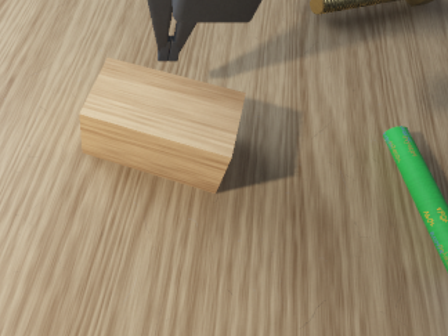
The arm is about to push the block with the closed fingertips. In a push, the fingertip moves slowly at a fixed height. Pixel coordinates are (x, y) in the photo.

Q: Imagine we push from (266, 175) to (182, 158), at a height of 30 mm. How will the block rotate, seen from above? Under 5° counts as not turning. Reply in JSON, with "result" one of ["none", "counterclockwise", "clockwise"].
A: {"result": "clockwise"}
